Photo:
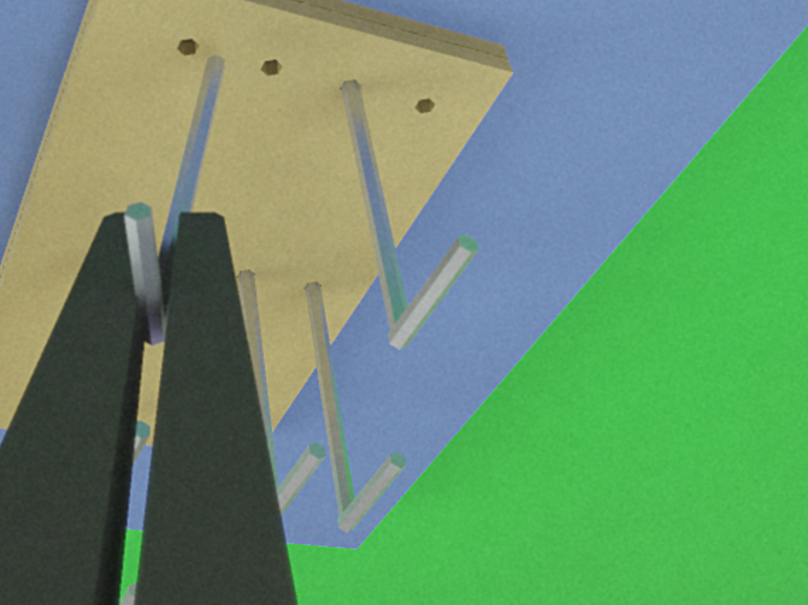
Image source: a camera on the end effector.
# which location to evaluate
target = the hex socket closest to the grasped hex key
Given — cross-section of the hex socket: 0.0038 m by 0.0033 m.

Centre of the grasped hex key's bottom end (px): (216,62)
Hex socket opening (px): (188,47)
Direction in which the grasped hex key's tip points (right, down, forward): [0.07, -0.70, 0.71]
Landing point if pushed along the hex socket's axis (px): (214,44)
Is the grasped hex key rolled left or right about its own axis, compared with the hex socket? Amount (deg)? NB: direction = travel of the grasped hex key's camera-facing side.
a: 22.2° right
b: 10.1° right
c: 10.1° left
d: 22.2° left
d
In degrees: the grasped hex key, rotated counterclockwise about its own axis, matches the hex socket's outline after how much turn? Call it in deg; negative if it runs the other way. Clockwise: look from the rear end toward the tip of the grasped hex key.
-22.2
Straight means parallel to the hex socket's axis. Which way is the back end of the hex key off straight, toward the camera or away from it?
Toward the camera, by 4.5°.
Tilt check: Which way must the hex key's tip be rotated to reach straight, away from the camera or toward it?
The tip must be rotated 4.5° toward the camera.
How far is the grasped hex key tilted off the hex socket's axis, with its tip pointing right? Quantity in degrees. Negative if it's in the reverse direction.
11.6
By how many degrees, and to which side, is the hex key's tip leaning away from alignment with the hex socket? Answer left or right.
11.6 degrees, right
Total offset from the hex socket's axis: 4 mm
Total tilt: 12.4°
